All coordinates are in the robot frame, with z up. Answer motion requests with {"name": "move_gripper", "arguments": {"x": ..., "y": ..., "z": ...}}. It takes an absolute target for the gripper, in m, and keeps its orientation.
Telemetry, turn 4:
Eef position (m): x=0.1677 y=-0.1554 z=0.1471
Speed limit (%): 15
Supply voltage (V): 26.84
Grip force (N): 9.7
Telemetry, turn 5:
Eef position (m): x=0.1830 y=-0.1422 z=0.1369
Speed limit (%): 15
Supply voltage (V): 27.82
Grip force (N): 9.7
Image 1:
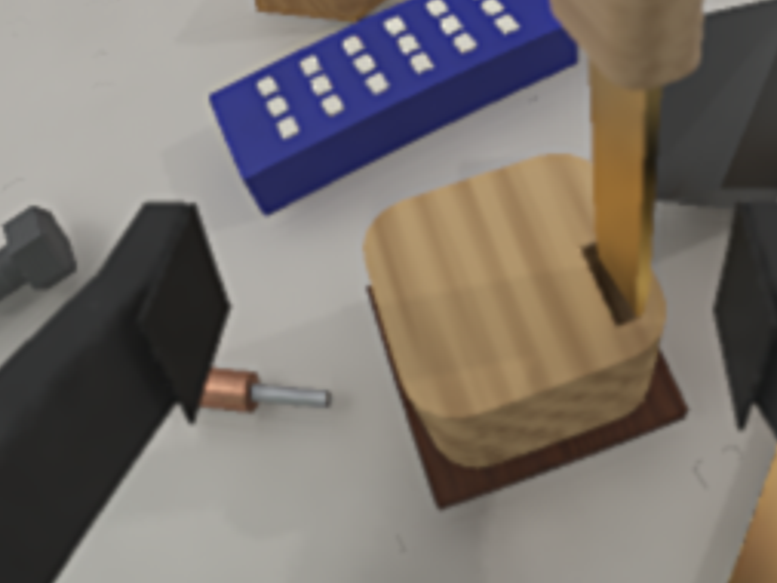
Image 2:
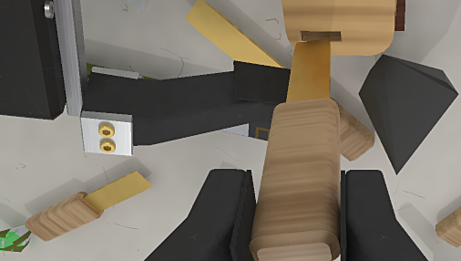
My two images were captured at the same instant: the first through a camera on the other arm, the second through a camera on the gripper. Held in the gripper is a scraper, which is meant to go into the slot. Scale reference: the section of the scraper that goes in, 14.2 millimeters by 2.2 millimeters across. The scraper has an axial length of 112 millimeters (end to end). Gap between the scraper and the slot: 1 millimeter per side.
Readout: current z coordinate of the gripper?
0.1369 m
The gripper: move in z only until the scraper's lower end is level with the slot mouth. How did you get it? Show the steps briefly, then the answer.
Now at x=0.1830 y=-0.1422 z=0.1369
Move by x=0.0000 y=0.0000 z=-0.0029
x: 0.1830 + 0.0000 = 0.1830
y: -0.1422 + 0.0000 = -0.1422
z: 0.1369 - 0.0029 = 0.1340
Answer: {"name": "move_gripper", "arguments": {"x": 0.1830, "y": -0.1422, "z": 0.1340}}
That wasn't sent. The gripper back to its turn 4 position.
{"name": "move_gripper", "arguments": {"x": 0.1677, "y": -0.1554, "z": 0.1471}}
